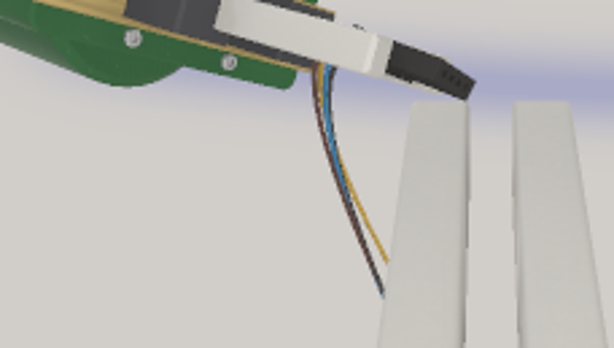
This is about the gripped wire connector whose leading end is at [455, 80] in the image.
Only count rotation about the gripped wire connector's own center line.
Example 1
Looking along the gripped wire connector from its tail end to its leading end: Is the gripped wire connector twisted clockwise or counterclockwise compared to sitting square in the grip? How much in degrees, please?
counterclockwise, 10 degrees
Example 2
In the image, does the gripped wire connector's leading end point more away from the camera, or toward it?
toward
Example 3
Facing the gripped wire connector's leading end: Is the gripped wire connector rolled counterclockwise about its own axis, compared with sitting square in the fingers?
no
